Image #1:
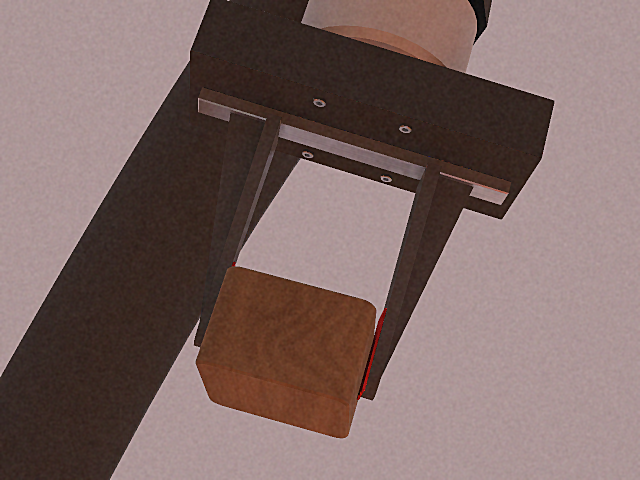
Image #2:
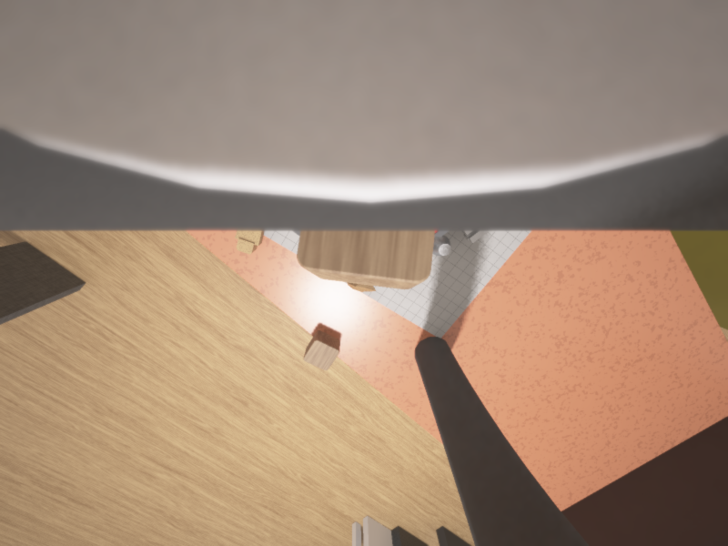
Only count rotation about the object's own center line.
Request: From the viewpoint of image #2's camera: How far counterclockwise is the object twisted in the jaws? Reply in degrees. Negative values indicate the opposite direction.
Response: -7
